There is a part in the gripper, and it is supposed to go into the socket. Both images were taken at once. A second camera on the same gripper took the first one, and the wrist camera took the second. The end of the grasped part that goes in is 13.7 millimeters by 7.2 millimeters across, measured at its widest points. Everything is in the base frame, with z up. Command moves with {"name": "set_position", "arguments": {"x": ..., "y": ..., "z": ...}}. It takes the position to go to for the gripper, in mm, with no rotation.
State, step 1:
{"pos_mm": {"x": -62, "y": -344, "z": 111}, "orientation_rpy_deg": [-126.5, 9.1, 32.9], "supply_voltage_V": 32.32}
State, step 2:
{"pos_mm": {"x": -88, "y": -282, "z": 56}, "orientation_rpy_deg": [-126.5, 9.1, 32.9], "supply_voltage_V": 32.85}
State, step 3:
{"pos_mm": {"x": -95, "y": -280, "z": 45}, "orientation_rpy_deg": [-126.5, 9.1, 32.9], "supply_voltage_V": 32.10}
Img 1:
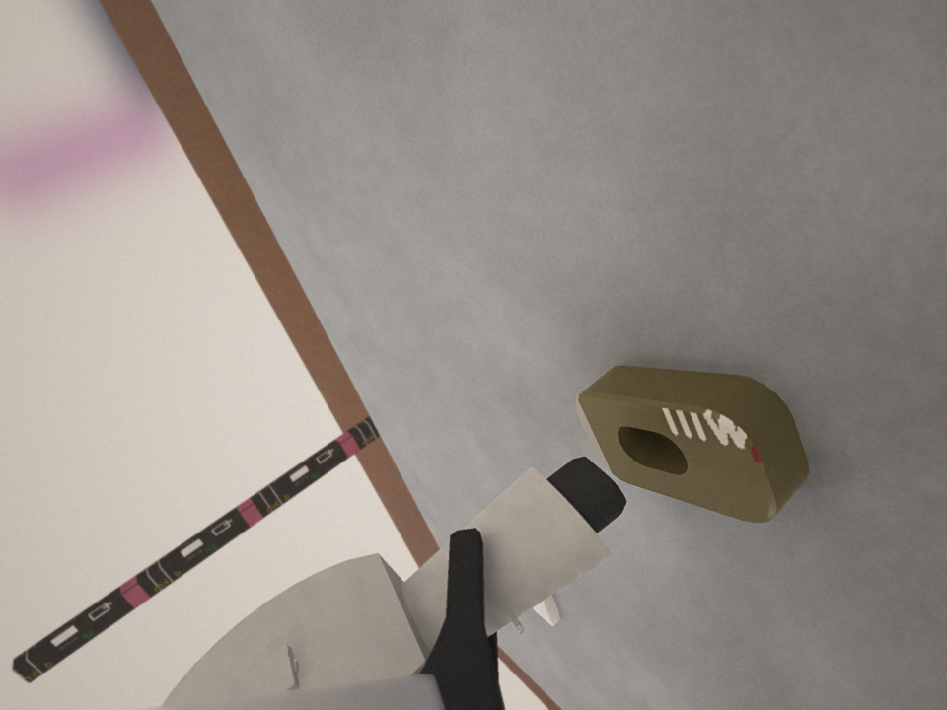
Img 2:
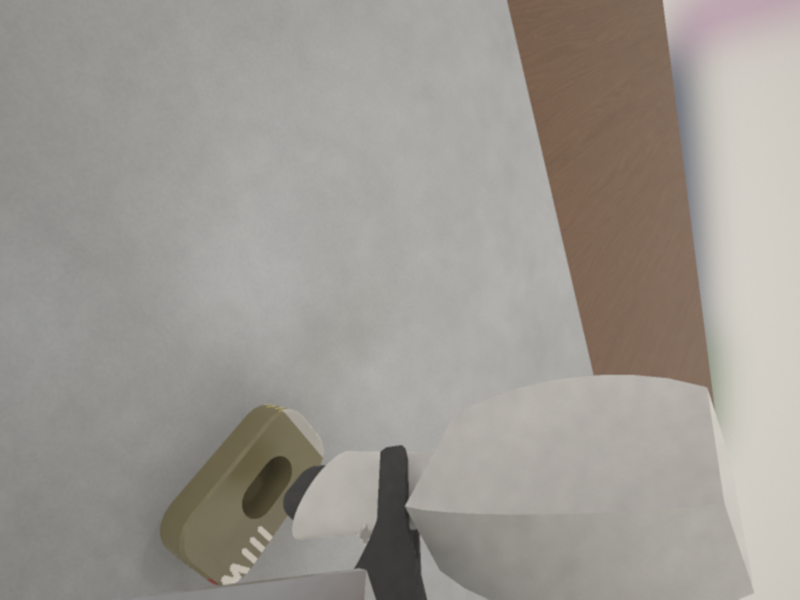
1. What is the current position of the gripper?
{"x": -95, "y": -280, "z": 45}
